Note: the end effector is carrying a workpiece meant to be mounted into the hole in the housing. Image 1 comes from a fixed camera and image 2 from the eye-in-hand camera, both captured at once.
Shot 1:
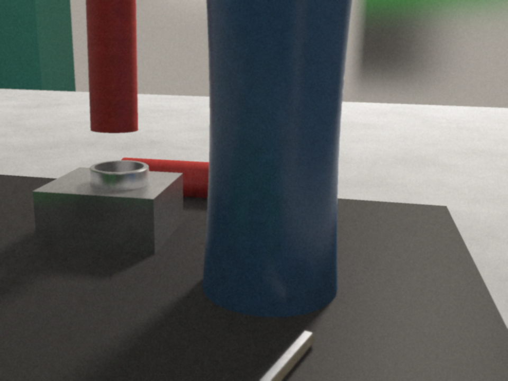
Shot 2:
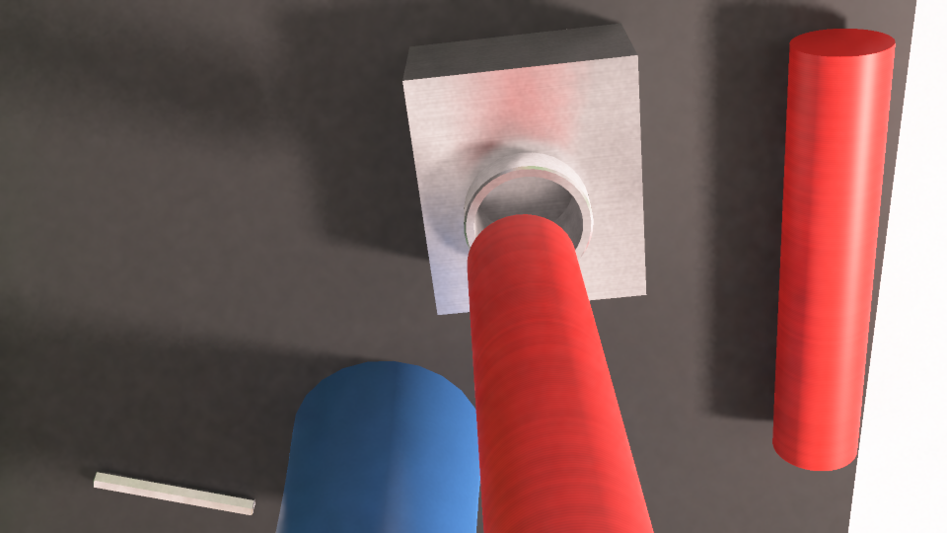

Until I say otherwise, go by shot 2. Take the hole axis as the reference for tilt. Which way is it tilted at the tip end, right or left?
left
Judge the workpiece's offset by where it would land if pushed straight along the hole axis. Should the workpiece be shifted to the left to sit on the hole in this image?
No
